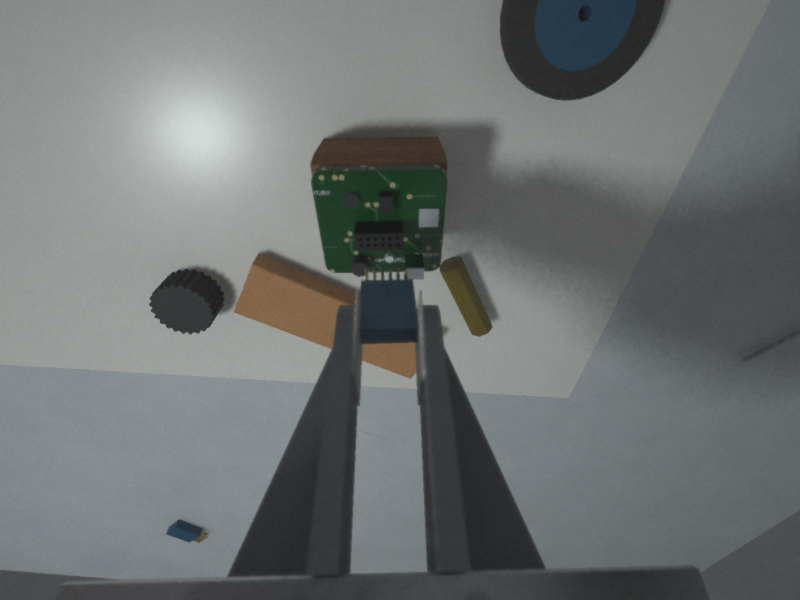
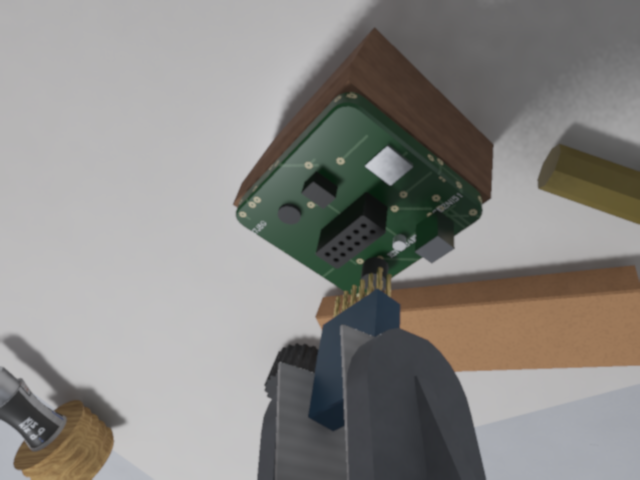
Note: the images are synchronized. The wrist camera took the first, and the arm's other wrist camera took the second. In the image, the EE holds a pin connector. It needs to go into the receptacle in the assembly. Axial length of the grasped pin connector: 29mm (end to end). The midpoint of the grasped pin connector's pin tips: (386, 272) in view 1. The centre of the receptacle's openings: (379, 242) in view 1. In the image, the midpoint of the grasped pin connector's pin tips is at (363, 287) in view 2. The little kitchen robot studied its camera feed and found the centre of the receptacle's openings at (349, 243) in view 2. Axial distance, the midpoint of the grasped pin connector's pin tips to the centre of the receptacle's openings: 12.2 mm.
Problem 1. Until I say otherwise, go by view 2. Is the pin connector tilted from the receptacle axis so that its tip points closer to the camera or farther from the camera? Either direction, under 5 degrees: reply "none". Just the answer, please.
none
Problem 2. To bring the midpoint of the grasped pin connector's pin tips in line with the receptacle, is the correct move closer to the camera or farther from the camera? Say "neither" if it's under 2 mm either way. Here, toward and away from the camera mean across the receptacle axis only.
neither
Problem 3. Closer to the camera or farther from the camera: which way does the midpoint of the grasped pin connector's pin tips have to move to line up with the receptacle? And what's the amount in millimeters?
0.1 mm closer
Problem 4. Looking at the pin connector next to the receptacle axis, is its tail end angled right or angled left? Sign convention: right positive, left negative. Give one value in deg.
1.1
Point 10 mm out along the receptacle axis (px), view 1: (378, 259)
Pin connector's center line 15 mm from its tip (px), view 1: (387, 303)
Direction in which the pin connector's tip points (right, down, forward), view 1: [-0.06, -0.68, 0.73]
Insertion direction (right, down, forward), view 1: [-0.03, -0.68, 0.73]
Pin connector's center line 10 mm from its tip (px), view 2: (359, 324)
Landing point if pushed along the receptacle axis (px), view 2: (368, 246)
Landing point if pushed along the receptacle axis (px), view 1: (386, 250)
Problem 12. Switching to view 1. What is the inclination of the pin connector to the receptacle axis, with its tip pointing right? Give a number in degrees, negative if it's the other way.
-2.1
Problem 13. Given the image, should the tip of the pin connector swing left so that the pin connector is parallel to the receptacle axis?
No
